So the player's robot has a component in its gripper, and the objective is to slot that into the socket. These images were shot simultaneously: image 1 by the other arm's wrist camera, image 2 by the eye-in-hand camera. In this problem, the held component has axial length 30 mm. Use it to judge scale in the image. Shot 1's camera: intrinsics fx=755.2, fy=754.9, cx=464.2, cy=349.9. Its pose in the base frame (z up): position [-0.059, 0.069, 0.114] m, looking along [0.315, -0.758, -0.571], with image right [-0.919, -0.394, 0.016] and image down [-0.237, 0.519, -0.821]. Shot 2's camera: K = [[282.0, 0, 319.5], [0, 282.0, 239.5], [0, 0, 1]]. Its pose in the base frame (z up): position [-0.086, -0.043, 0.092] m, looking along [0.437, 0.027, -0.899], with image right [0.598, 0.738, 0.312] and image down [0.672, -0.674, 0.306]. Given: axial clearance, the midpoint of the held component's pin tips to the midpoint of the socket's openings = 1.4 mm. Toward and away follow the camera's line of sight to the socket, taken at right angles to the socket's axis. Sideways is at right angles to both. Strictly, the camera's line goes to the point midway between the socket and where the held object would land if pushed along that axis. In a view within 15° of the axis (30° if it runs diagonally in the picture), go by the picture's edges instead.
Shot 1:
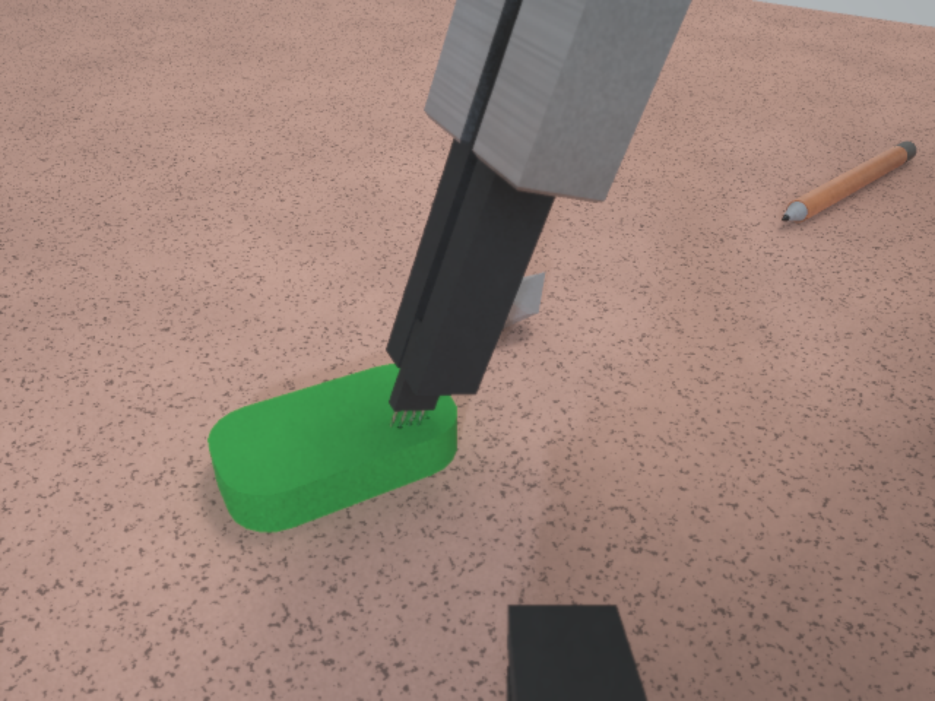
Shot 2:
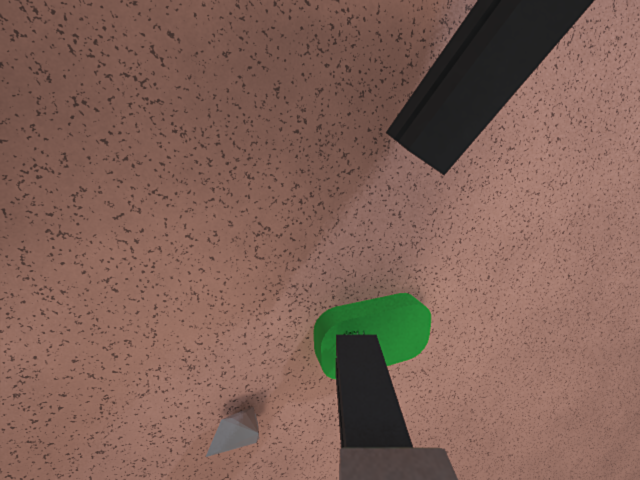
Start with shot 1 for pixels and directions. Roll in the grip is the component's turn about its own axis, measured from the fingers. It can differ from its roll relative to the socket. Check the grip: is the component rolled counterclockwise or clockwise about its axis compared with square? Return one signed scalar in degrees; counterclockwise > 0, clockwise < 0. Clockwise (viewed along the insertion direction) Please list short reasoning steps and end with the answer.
Across its tip, its midline runs from [389, 426] to [419, 424]
Square in the fingers, that would run from [389, 426] to [419, 424]
So it's rolled about 0°
Answer: 0

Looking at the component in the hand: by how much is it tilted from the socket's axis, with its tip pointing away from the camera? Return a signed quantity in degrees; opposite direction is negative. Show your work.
Tip at [404, 425]
10 mm back along its center line: [416, 392]
If it were straight, that would be at [403, 393]
The difference has a component of 1.9 px farther from the camera
At about 2.59 px/mm, that's 1.9 / 2.59 = 0.7 mm
Its back end leans asin(0.7 / 10) = 4° that way, so its tip points closer to the camera
Answer: -4

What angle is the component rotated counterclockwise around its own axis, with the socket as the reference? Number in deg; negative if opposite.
-2

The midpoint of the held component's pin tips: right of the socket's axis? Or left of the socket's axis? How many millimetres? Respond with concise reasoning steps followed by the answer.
Tip at [404, 425], socket at [414, 421]
Gap along the axis ≈ 1.4 mm
Pushed straight in, it lands at [404, 429]
Its miss has a component of 9.4 px left
Scale that way ≈ 4.05 px/mm
Offset = 9.4 / 4.05 = 2.3 mm
Answer: 2.3 mm left

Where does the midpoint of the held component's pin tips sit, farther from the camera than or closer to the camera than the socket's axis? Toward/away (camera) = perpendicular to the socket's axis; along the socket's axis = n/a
Closer

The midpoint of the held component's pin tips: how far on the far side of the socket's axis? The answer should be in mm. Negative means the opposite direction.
-2.9

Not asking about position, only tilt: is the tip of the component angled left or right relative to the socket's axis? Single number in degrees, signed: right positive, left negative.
-18

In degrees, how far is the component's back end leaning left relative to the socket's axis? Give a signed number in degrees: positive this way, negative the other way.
-18
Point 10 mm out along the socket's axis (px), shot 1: [413, 390]
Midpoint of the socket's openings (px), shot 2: [347, 334]
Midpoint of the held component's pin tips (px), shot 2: [355, 331]
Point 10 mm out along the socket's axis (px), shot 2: [356, 348]
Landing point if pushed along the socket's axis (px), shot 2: [353, 329]
